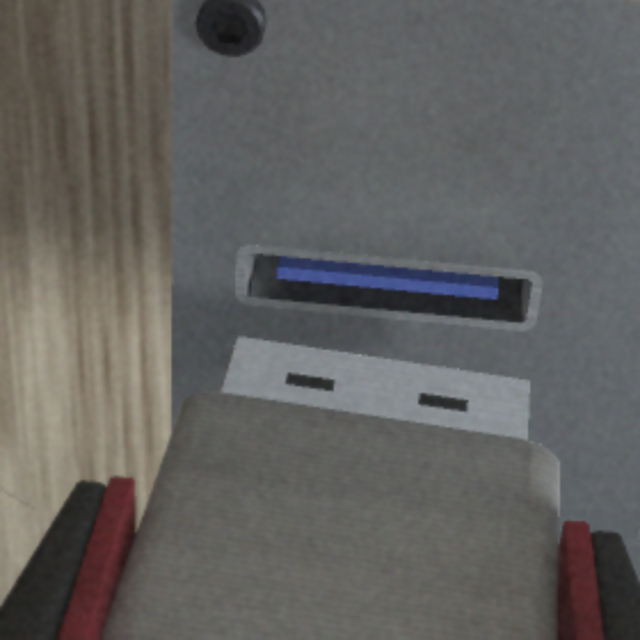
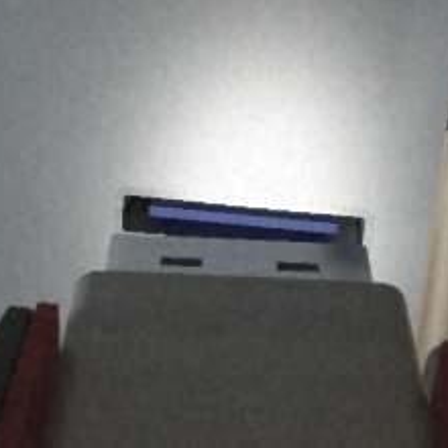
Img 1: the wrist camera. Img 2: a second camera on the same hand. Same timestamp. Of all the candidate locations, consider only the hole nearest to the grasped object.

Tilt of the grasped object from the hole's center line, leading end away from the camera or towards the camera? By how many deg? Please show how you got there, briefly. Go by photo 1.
If it were straight, the grasped object would be seen about 42° from end-on
It's seen about 47° from end-on
Its back end leans 47 - 42 = 5° away from the camera, so its leading end points towards the camera
Final answer: Towards, 5°
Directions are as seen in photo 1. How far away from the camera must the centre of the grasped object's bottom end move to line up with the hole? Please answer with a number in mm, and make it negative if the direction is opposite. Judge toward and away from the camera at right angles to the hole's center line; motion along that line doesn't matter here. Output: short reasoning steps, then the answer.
Photo 1: leading end at [381, 374], hole at [387, 288]
Photo 2: leading end at [238, 256], hole at [242, 224]
Let g be the gap along the axis, d the offset away from photo 1's camera, and s the offset to the right in photo 1
s ≈ 0.0 mm
In photo 1 it looks 8.2 mm out along the axis: 0.62 g + 0.79 d = 8.2
In photo 2 it looks 3.5 mm out along the axis: 0.65 g - 0.76 d + 0.03 s = 3.5
Solving: g = 9.1 mm, d = 3.2 mm
Final answer: -3.2
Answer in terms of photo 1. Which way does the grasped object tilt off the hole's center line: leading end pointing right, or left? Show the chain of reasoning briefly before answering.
Leading end at [381, 374]
20 mm back along its center line: [349, 553]
If it were straight, that would be at [369, 542]
The difference has a component of 19.1 px left
At about 12.12 px/mm, that's 19.1 / 12.12 = 1.6 mm
Its back end leans asin(1.6 / 20) = 5° that way, so its leading end points right
Final answer: Right
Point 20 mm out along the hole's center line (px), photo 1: [377, 431]
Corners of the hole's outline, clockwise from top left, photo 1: [246, 252], [532, 279], [525, 323], [245, 296]
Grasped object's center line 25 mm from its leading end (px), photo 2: [239, 432]
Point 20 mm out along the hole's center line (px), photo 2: [228, 353]
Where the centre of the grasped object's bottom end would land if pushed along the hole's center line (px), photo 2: [244, 202]
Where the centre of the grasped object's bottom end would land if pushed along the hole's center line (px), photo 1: [385, 312]
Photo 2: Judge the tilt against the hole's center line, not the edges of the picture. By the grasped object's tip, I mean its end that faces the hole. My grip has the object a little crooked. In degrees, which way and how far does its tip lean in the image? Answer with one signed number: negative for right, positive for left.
4°
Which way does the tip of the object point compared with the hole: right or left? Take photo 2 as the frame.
Left
